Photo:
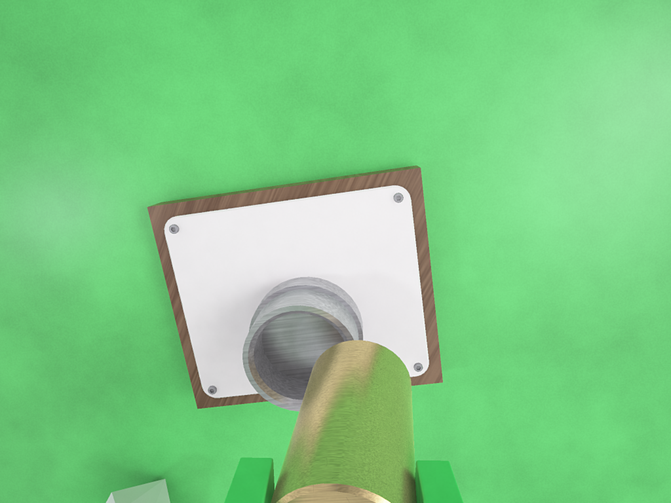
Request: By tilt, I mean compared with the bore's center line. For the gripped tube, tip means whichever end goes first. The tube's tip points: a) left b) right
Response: b

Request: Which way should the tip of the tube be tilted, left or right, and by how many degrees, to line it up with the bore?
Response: Left, 4 degrees

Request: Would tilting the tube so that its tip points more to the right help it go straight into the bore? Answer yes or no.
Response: no

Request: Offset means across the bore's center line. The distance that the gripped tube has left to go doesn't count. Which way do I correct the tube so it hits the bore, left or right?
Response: left

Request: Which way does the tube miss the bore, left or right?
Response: right

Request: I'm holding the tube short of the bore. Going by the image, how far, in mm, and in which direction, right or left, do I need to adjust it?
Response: 25.2 mm, left

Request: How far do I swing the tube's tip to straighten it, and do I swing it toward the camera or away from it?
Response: 5°, away from the camera

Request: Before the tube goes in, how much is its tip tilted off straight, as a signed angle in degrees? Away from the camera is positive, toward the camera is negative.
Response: -5°

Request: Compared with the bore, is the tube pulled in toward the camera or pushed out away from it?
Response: Pushed out

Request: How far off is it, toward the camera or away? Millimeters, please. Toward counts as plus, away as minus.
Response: -0.9 mm
